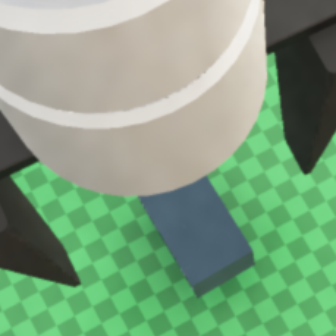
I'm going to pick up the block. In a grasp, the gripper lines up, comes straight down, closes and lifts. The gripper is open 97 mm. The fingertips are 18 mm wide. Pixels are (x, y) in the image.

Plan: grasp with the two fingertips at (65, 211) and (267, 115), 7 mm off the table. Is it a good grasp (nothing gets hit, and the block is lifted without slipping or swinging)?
No.
